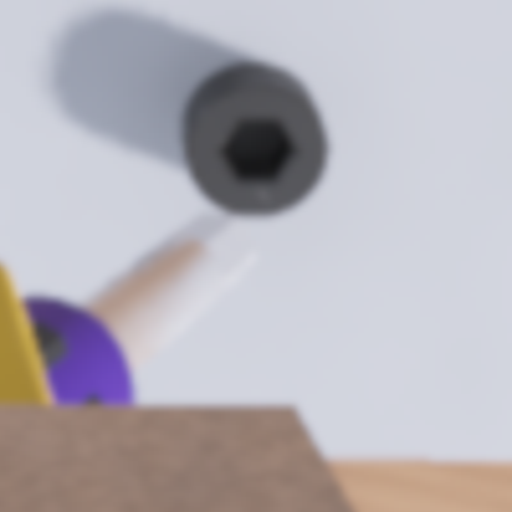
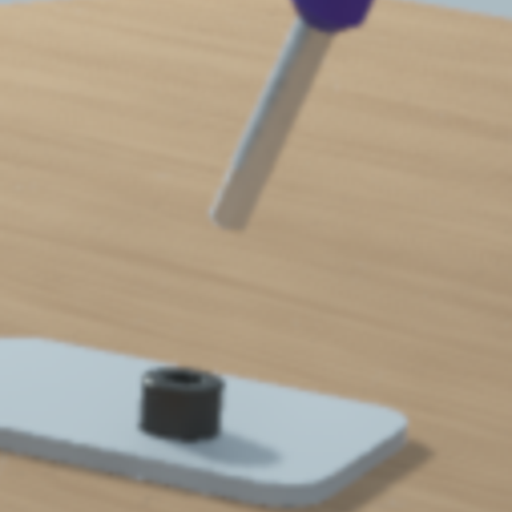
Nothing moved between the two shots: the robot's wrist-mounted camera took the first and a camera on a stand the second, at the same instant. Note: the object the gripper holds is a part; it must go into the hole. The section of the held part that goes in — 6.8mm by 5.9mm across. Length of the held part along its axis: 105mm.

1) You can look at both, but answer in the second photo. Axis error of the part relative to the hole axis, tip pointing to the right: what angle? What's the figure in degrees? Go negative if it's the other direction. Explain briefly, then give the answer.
Tip at [226, 222]
30 mm back along its center line: [299, 62]
If it were straight, that would be at [242, 38]
The difference has a component of 58.7 px to the right
At about 6.32 px/mm, that's 58.7 / 6.32 = 9.3 mm
Its back end leans asin(9.3 / 30) = 18° that way, so its tip points to the left
Answer: -18
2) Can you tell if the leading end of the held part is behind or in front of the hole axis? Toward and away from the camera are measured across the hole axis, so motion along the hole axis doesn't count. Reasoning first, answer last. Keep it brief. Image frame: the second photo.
The second photo: tip at [226, 222], hole at [183, 377]
The first photo: tip at [220, 245], hole at [257, 153]
Let g be the gap along the axis, d the offset away from the second photo's camera, and s the offset to the right in the second photo
s ≈ 4.8 mm
In the second photo it looks 25.6 mm out along the axis: 0.96 g + 0.27 d = 25.6
In the first photo it looks 7.1 mm out along the axis: 0.3 g + 0.94 d + 0.14 s = 7.1
Solving: g = 27.2 mm, d = -1.8 mm
Answer: in front
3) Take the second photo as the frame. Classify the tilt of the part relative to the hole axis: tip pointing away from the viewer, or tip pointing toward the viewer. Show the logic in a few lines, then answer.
If it were straight, the part would be seen about 78° from end-on
It's seen about 67° from end-on
Its back end leans 78 - 67 = 11° toward the viewer, so its tip points away from the viewer
Answer: away
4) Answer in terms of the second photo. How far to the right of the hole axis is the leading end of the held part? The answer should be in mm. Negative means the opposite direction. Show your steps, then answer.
Tip at [226, 222], hole at [183, 377]
Gap along the axis ≈ 27.1 mm
Pushed straight in, it lands at [212, 382]
Its miss has a component of 29.2 px to the right
Scale that way ≈ 6.05 px/mm
Offset = 29.2 / 6.05 = 4.8 mm
Answer: 4.8
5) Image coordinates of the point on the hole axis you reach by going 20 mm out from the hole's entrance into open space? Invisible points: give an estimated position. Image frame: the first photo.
[274, 217]
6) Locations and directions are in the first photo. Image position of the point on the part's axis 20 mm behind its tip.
[142, 307]
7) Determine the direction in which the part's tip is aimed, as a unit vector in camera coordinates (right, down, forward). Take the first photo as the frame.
[0.49, -0.22, 0.84]
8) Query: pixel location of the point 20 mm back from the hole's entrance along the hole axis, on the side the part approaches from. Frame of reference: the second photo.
[193, 260]
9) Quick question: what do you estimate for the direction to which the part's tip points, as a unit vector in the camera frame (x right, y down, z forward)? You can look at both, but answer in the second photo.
[-0.39, 0.80, 0.45]
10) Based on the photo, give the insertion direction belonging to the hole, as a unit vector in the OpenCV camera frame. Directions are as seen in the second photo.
[-0.09, 0.95, 0.29]
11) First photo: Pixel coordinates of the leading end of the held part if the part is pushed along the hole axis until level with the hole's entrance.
[203, 155]
